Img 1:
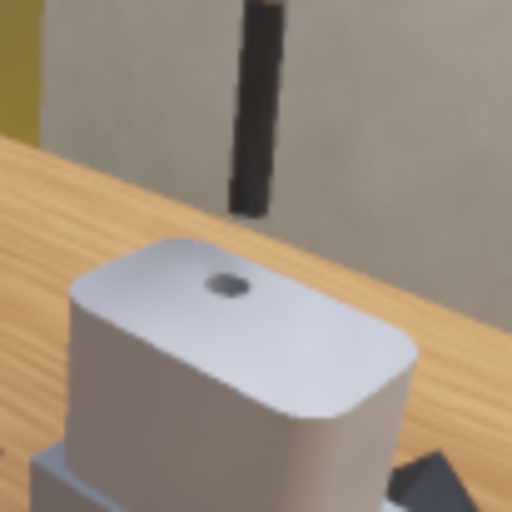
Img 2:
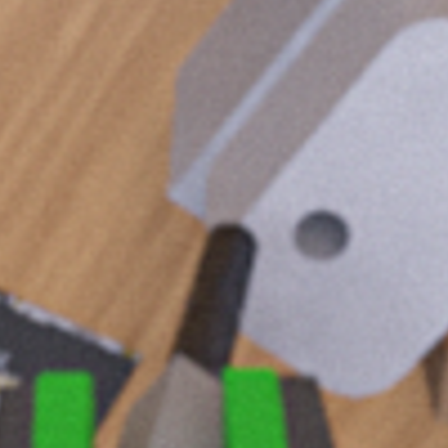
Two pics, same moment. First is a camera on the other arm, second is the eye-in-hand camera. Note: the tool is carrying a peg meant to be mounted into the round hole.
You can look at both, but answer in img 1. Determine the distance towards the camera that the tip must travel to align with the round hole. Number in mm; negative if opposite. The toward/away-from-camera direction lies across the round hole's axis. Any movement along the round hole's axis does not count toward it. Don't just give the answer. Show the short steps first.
Img 1: tip at (248, 211), round hole at (227, 285)
Img 2: tip at (231, 246), round hole at (321, 235)
Let g be the gap along the axis, d the offset away from img 1's camera, and s the offset to the right in img 1
s ≈ 2.2 mm
In img 1 it looks 14.0 mm out along the axis: 0.88 g + 0.48 d = 14.0
In img 2 it looks -12.5 mm across the axis (right is positive): -0.98 d + 0.2 s = -12.5
Solving: g = 8.7 mm, d = 13.2 mm
=> 13.2
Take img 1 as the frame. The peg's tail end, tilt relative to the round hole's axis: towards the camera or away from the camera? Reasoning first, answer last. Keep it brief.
If it were straight, the peg would be seen about 65° from end-on
It's seen about 73° from end-on
Its tail end leans 73 - 65 = 8° away from the camera, so its tip points towards the camera
=> away
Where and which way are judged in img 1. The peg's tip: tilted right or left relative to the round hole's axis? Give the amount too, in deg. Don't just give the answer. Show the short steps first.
Tip at (248, 211)
30 mm back along its center line: (261, 50)
If it were straight, that would be at (264, 56)
The difference has a component of 3.9 px left
At about 5.71 px/mm, that's 3.9 / 5.71 = 0.7 mm
Its tail end leans asin(0.7 / 30) = 1° that way, so its tip points right
=> right, 1°
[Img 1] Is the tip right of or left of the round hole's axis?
right
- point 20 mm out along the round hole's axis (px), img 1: (238, 182)
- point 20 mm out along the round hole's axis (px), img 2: (332, 301)
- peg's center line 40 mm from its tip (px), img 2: (187, 406)
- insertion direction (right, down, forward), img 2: [0.05, -0.59, 0.81]
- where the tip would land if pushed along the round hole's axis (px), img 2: (230, 219)
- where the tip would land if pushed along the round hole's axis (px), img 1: (243, 253)
